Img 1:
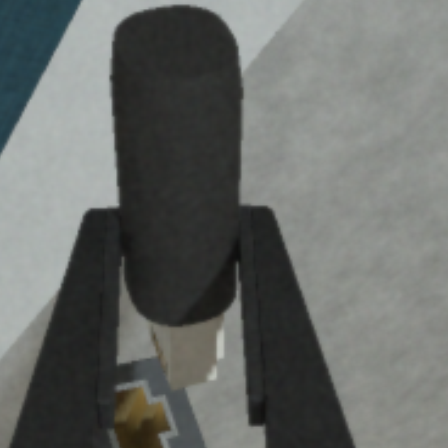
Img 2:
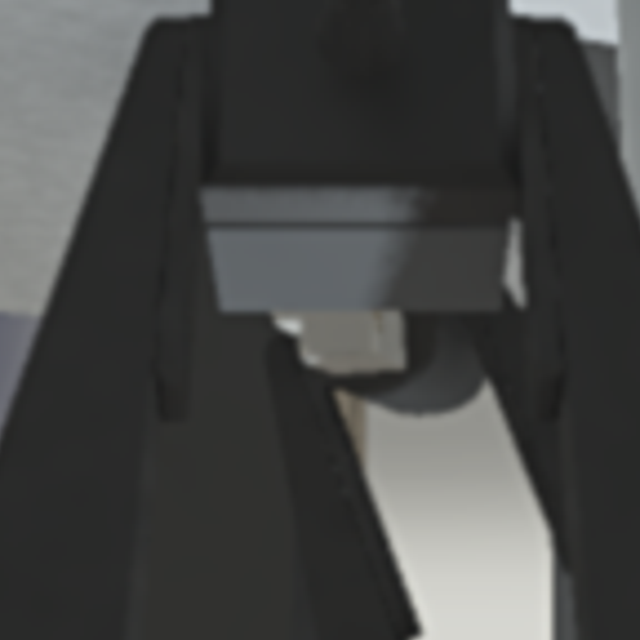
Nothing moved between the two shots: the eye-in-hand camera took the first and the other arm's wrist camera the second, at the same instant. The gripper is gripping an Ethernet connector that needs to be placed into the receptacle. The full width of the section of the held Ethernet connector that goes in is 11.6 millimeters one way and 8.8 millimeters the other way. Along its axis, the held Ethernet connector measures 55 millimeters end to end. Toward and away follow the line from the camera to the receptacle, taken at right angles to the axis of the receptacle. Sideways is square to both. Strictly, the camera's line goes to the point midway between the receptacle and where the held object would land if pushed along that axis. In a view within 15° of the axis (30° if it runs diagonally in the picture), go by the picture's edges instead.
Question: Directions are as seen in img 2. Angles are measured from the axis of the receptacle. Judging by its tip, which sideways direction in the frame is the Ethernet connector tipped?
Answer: Left
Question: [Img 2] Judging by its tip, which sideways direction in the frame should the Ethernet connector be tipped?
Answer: Right
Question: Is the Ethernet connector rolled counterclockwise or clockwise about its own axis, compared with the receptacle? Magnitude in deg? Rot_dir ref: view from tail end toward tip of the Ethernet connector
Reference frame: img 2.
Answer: clockwise, 2.5°
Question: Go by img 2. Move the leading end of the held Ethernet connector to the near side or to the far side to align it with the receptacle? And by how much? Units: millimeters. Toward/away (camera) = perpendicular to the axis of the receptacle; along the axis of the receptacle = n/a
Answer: far side, 0.1 mm
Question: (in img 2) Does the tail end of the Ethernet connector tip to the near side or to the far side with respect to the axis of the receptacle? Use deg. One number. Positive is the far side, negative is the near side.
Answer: 14.3
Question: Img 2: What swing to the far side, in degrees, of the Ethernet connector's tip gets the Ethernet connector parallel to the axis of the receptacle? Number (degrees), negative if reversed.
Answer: 14.3
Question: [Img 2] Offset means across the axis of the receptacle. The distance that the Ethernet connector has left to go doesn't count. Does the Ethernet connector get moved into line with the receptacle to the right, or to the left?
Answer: right
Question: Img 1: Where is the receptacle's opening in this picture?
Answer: (133, 423)
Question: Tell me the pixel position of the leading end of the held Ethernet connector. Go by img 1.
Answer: (181, 355)
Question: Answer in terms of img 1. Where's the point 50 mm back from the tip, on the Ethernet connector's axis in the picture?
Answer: (175, 76)
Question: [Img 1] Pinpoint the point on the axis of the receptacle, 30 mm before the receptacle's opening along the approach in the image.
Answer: (179, 329)
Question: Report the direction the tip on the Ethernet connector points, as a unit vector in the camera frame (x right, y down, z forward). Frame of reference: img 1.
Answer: [0.00, 0.73, 0.68]
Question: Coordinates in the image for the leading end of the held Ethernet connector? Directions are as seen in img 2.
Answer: (334, 288)
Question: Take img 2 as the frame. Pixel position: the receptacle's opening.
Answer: (361, 183)
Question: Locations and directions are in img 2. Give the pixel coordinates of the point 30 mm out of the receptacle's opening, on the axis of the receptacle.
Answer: (362, 321)
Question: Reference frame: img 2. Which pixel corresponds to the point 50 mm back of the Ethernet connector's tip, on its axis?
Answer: (425, 345)
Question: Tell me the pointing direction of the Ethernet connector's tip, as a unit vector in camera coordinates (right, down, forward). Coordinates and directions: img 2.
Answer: [-0.18, -0.25, -0.95]
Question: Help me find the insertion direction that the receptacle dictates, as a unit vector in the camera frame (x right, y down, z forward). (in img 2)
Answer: [0.00, -0.49, -0.87]
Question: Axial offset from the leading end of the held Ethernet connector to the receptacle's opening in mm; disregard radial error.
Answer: 21.7 mm
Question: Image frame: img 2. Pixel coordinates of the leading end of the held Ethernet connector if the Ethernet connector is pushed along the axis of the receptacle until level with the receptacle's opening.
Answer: (330, 184)
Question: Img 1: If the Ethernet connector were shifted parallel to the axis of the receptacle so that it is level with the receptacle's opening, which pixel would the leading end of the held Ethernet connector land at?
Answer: (147, 420)
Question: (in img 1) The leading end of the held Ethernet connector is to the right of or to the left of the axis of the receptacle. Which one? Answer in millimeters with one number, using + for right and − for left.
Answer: 1.9
